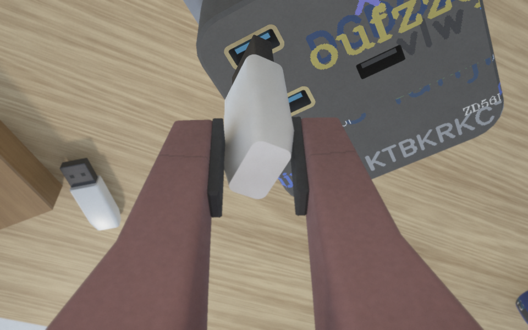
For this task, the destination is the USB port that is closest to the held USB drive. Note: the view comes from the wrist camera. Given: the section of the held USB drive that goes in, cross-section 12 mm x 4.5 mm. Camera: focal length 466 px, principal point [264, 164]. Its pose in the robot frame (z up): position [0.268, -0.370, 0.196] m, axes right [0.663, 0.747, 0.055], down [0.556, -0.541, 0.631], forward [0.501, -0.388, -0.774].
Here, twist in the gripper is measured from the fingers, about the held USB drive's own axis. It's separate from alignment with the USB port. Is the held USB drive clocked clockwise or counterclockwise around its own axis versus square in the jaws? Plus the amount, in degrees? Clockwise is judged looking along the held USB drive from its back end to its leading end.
clockwise, 27°

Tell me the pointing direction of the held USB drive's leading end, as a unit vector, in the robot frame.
[0.00, 0.00, -1.00]

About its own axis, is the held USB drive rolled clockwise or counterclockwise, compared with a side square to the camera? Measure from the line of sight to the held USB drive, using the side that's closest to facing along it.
clockwise

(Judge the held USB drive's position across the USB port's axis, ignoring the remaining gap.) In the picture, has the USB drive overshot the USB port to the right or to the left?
It has overshot to the left.

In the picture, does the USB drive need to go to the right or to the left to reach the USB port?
It needs to go to the right.

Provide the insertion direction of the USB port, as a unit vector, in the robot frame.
[0.00, 0.00, -1.00]

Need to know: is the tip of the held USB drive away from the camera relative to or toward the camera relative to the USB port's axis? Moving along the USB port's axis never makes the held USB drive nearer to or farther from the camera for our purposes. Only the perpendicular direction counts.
toward

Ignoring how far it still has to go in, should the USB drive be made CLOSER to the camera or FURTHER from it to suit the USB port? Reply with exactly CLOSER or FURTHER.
FURTHER

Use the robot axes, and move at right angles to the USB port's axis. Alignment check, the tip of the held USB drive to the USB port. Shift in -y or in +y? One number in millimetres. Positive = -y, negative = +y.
1

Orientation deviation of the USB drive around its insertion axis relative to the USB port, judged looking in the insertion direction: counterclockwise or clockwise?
counterclockwise

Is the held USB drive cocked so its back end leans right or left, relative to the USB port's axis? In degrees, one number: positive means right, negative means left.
0

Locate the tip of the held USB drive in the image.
[251, 60]

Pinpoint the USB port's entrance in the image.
[254, 47]

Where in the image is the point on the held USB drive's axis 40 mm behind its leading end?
[259, 170]

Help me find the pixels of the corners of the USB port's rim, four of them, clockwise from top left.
[227, 50], [271, 27], [280, 44], [237, 66]

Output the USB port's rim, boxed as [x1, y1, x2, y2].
[227, 27, 280, 66]

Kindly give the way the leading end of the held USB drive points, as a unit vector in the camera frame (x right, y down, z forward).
[-0.06, -0.63, 0.77]

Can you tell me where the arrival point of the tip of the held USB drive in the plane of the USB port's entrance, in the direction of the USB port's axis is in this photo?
[249, 39]
